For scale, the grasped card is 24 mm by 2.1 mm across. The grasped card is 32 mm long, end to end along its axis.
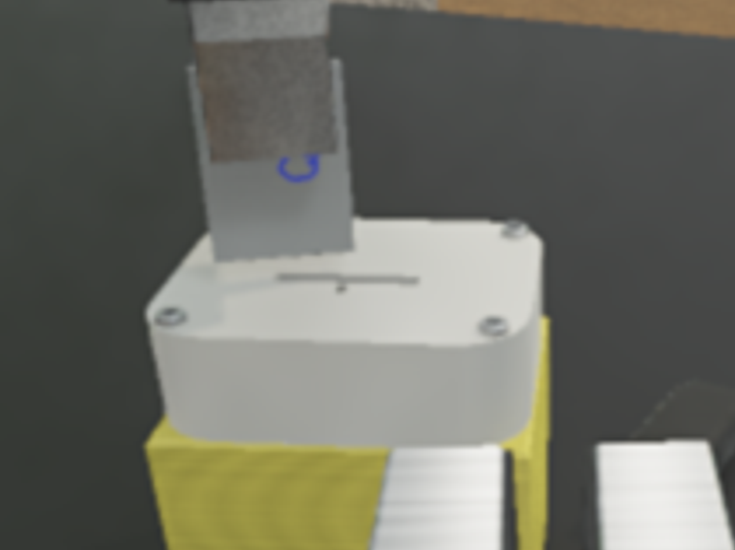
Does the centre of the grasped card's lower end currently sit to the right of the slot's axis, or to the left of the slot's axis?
left
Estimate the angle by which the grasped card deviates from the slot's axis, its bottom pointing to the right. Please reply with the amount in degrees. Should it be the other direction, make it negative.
-1
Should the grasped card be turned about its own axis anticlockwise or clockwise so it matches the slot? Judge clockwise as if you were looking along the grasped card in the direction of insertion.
clockwise
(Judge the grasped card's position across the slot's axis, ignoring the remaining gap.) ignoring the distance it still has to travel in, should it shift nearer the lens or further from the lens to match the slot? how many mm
nearer the lens, 3.1 mm
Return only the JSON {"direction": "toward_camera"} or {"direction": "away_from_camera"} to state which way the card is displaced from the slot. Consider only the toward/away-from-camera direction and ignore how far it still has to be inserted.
{"direction": "away_from_camera"}
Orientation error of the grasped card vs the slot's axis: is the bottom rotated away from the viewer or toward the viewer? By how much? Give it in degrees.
5° toward
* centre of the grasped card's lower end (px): (285, 256)
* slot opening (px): (347, 278)
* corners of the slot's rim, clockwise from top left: (277, 272), (421, 276), (418, 285), (272, 281)
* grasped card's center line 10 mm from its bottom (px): (279, 199)
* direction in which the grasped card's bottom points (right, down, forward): [-0.01, 0.89, 0.46]
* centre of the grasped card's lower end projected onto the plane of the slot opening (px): (287, 276)
